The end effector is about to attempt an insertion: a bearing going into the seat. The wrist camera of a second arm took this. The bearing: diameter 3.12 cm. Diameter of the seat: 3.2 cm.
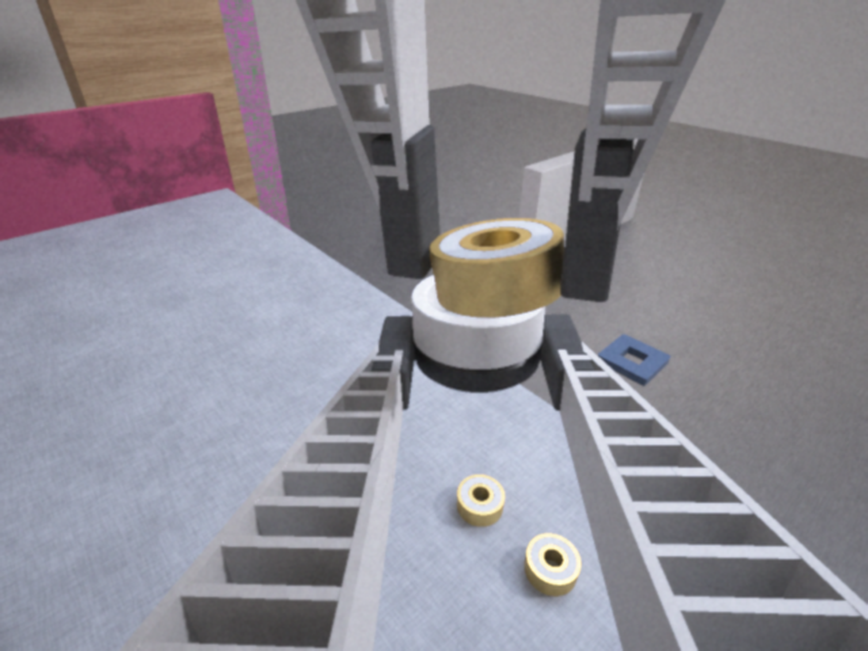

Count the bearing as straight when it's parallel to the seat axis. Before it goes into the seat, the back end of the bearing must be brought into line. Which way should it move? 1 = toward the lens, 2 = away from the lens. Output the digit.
1

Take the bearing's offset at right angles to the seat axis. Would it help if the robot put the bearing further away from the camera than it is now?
Yes

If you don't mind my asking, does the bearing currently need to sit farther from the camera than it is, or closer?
farther

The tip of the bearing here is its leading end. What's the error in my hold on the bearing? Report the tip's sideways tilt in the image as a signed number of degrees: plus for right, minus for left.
7°

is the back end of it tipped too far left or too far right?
left

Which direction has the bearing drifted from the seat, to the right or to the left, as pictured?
It has drifted to the right.
